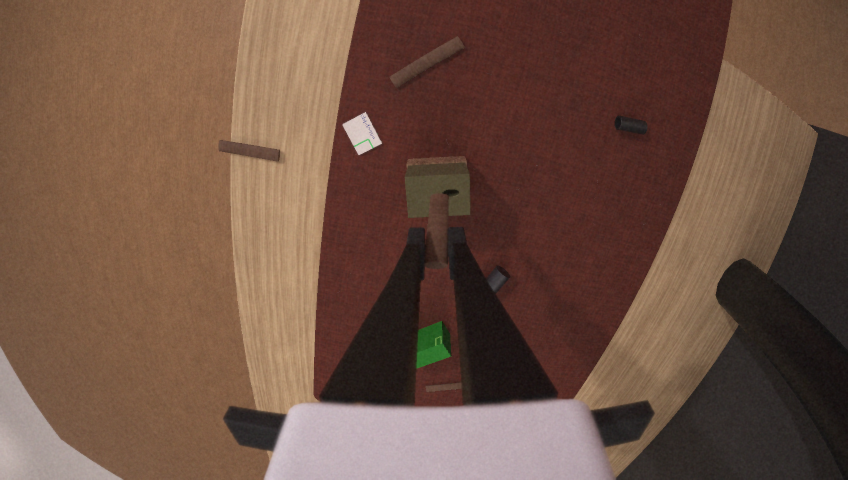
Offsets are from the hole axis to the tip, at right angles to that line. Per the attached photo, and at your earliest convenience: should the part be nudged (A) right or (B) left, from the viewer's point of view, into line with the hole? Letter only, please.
A
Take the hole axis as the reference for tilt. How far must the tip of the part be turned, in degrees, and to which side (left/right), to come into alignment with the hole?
3.6 degrees, left
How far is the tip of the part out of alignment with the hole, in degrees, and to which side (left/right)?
3.6 degrees, right
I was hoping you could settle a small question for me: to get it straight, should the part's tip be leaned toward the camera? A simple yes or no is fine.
No
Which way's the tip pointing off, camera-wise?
Toward the camera.
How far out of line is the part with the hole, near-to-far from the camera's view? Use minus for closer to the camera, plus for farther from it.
-10 mm
